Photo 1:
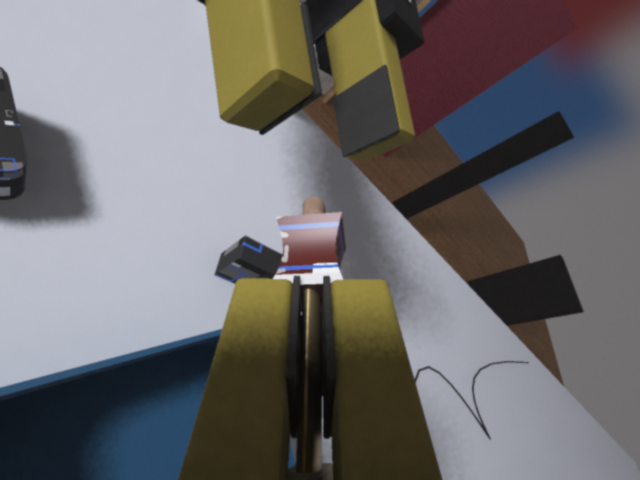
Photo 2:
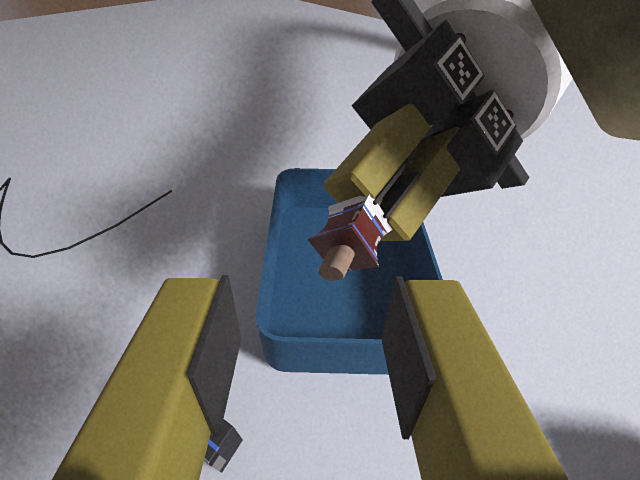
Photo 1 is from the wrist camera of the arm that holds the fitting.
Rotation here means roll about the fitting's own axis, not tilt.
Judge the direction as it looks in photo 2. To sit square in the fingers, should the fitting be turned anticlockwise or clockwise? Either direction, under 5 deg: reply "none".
Anticlockwise
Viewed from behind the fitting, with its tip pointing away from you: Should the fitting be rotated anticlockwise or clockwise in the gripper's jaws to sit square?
Clockwise
